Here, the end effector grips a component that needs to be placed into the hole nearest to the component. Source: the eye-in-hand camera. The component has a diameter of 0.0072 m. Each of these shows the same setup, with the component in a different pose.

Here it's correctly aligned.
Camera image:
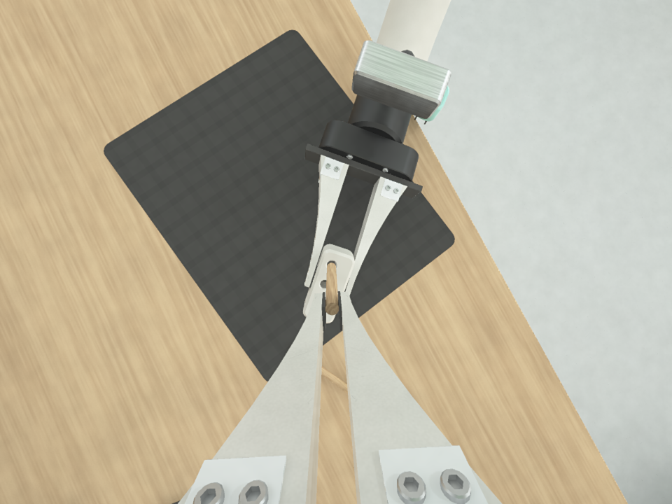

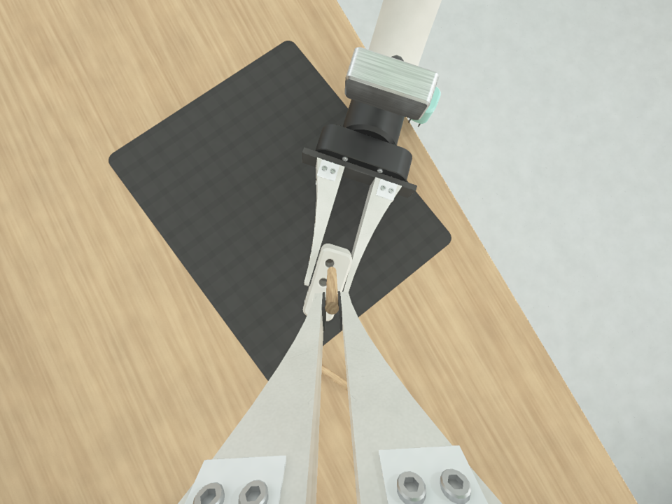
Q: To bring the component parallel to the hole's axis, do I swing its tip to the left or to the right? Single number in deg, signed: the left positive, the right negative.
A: 0
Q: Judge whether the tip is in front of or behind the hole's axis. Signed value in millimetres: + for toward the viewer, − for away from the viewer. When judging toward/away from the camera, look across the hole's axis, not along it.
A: -3.2
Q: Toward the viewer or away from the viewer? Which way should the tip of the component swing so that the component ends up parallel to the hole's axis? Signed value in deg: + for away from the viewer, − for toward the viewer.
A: -1
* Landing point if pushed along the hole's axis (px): (331, 267)
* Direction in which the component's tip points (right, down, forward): [-0.02, -0.20, 0.98]
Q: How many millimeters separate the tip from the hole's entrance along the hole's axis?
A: Unclear from this far: roughly 0 to 19 mm. A closer look would help.

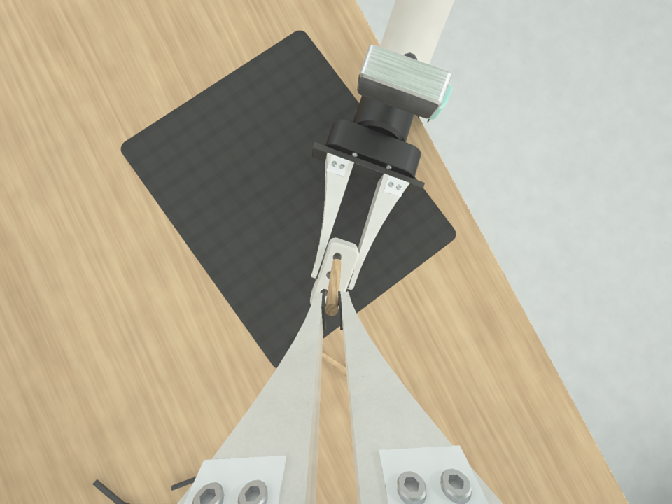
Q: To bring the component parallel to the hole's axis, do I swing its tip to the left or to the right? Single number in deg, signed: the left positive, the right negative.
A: 3
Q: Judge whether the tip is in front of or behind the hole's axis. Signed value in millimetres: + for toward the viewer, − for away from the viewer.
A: 1.2
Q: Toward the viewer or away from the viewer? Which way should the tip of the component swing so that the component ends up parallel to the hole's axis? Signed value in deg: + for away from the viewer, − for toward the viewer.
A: 2
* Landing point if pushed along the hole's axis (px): (336, 256)
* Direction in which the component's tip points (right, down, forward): [0.04, -0.30, 0.95]
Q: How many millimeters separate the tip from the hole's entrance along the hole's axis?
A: Unclear from this far: roughly 4 to 28 mm. A closer look would help.

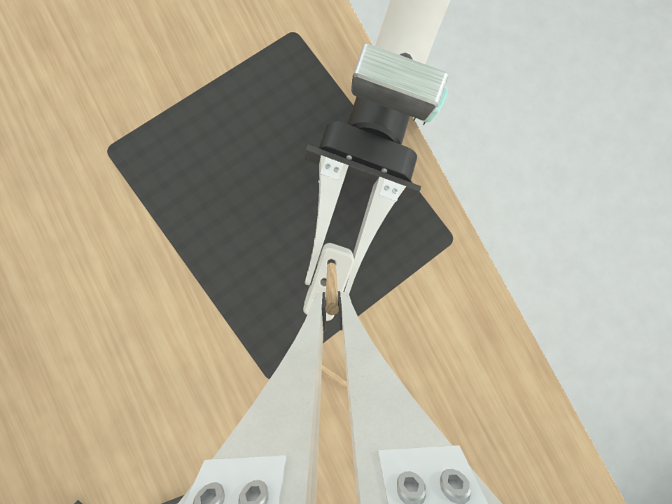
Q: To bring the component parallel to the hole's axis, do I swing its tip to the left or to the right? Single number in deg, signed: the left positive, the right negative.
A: 0
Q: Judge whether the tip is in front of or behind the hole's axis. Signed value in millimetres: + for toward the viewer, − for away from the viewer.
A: 0.0
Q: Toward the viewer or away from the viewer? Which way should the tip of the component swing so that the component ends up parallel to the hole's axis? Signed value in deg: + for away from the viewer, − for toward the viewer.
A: 0
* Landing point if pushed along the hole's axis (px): (331, 263)
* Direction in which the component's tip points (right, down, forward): [-0.02, -0.24, 0.97]
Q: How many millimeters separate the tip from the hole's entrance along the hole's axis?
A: Unclear from this far: roughly 0 to 18 mm. A closer look would help.
